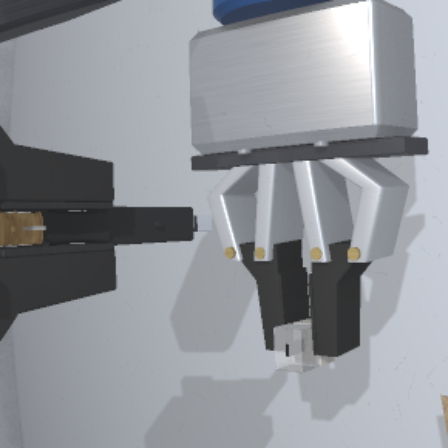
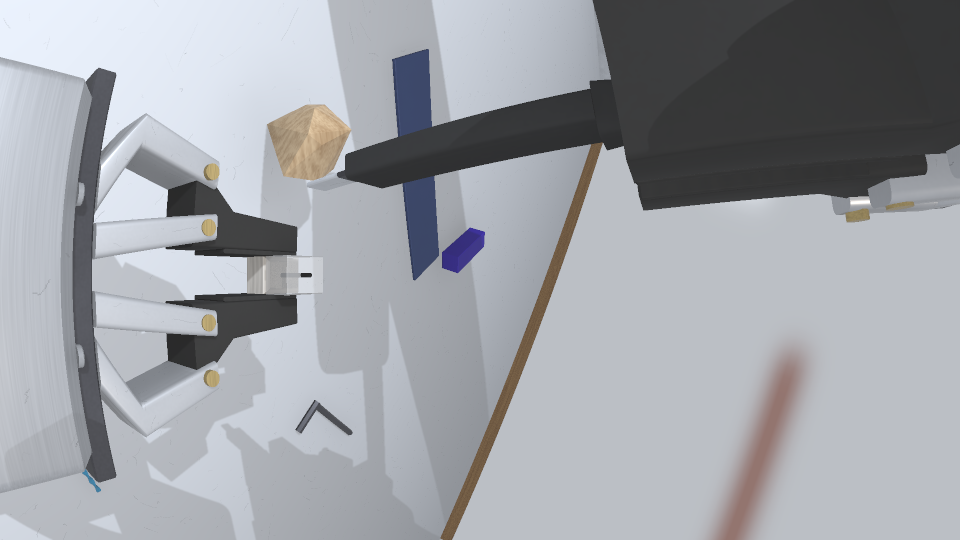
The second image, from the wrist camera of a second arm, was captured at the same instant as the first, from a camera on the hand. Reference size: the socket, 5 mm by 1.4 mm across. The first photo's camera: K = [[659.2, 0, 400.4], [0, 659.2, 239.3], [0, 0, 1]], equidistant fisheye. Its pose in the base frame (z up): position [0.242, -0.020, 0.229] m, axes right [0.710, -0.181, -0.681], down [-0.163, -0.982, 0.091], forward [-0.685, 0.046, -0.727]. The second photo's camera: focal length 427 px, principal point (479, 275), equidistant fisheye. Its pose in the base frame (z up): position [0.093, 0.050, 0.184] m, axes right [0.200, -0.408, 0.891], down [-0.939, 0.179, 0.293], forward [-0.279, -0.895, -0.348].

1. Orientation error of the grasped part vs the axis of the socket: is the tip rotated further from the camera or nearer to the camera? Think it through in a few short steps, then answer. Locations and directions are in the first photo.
Tip at (210, 223)
50 mm back along its center line: (75, 227)
If it were straight, that would be at (63, 227)
The difference has a component of 12.2 px nearer to the camera
At about 2.62 px/mm, that's 12.2 / 2.62 = 4.7 mm
Its back end leans asin(4.7 / 50) = 5° that way, so its tip points further from the camera
=> Further
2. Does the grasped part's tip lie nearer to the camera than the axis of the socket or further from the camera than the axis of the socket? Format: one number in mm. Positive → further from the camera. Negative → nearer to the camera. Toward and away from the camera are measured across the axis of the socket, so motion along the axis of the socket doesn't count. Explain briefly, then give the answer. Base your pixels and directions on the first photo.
The first photo: tip at (210, 223), socket at (287, 350)
The second photo: tip at (316, 186), socket at (306, 275)
Let g be the gap along the axis, d the offset away from the first photo's camera, and s the offset downward in the first photo
s ≈ -43.2 mm
In the first photo it looks 10.4 mm out along the axis: 0.61 g + 0.78 d + 0.12 s = 10.4
In the second photo it looks -13.8 mm across the axis (down is positive): 0.98 d - 0.17 s = -13.8
Solving: g = 53.1 mm, d = -21.6 mm
=> -21.6
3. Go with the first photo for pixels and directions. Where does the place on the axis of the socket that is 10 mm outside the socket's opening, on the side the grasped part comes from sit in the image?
(270, 355)
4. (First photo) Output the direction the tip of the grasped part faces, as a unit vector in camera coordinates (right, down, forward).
[0.35, -0.04, 0.94]
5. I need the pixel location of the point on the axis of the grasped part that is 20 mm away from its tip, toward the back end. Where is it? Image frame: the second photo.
(423, 155)
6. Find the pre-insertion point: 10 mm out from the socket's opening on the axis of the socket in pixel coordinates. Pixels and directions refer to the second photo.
(328, 275)
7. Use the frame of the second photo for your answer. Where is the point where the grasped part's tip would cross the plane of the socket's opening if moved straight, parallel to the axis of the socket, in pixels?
(174, 218)
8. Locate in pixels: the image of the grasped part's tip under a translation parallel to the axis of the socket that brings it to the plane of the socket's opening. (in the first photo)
(315, 220)
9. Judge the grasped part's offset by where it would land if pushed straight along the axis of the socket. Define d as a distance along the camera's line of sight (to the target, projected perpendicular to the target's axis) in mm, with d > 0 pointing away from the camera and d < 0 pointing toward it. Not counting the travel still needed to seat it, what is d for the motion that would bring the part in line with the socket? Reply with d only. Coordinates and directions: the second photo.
44.8
